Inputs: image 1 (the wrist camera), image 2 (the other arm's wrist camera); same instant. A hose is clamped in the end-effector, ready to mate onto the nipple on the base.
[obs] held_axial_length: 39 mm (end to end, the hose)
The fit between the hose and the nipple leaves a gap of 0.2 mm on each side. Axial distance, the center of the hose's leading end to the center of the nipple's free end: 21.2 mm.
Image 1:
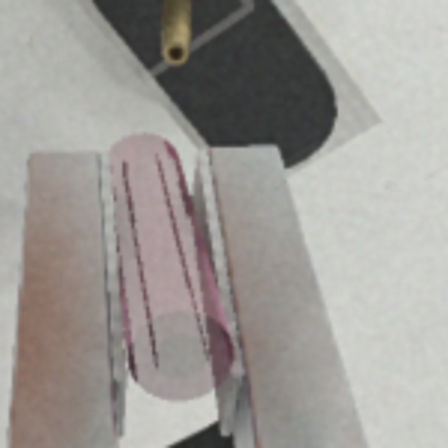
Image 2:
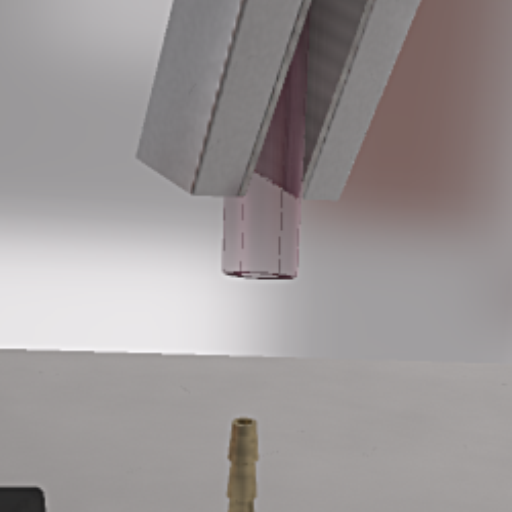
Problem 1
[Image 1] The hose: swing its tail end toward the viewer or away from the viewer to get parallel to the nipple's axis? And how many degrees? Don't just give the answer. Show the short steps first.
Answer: If it were straight, the hose would be seen about 30° from end-on
It's seen about 24° from end-on
Its tail end leans 30 - 24 = 6° toward the viewer, so its leading end points away from the viewer
Final answer: Away, 6°

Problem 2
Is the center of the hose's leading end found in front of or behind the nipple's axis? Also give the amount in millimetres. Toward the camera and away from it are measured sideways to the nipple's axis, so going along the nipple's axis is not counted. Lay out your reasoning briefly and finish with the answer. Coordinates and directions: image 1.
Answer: Image 1: leading end at [141, 168], nipple at [175, 53]
Image 2: leading end at [259, 275], nipple at [244, 421]
Let g be the gap along the axis, d the offset away from image 1's camera, and s the offset to the right in image 1
s ≈ -3.5 mm
In image 1 it looks 13.0 mm out along the axis: 0.41 g + 0.91 d + 0.03 s = 13.0
In image 2 it looks 17.4 mm out along the axis: 0.93 g - 0.26 d + 0.27 s = 17.4
Solving: g = 21.1 mm, d = 4.9 mm
Final answer: Behind, 4.9 mm
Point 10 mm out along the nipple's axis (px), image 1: [175, 87]
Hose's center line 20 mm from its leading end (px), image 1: [158, 250]
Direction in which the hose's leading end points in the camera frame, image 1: [0.00, -0.44, 0.90]
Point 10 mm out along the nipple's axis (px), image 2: [247, 348]
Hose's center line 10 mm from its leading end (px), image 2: [263, 189]
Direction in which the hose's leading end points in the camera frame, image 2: [-0.07, 0.97, 0.23]
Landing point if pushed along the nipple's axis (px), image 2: [253, 439]
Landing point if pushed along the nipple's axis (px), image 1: [146, 87]

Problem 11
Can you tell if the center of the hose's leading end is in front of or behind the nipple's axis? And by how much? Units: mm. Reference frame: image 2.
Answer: In front, 5.9 mm

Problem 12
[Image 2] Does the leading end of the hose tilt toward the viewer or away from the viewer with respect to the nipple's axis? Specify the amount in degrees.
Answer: Toward, 9°

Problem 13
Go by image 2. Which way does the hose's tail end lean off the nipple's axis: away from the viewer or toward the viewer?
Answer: Away
